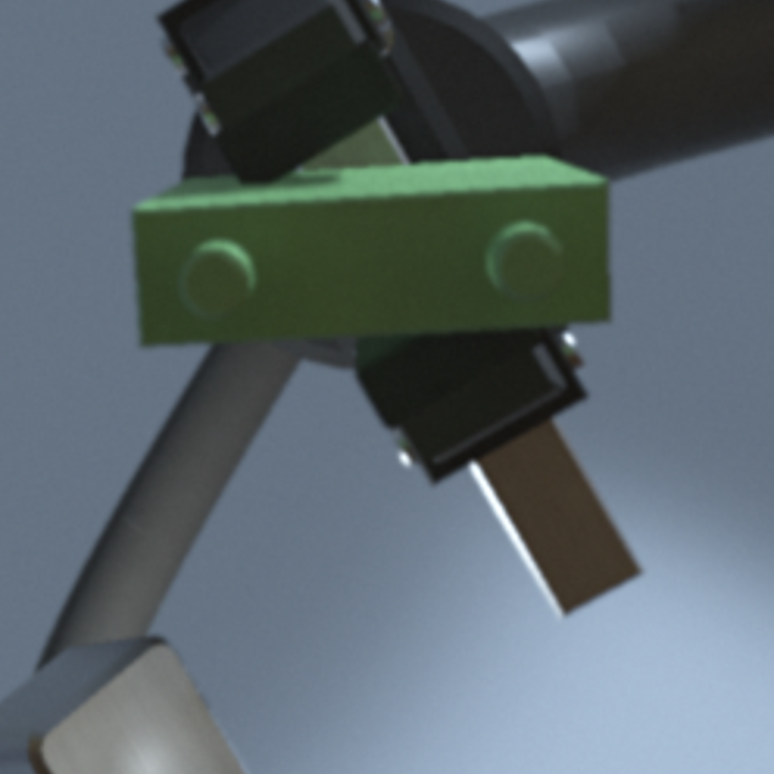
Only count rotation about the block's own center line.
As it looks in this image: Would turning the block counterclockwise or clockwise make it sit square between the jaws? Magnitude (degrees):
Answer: 28° counterclockwise
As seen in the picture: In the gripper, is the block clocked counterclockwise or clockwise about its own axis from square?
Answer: Clockwise
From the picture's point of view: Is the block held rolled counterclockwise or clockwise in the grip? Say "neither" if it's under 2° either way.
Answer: Clockwise
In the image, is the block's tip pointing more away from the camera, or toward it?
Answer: Toward
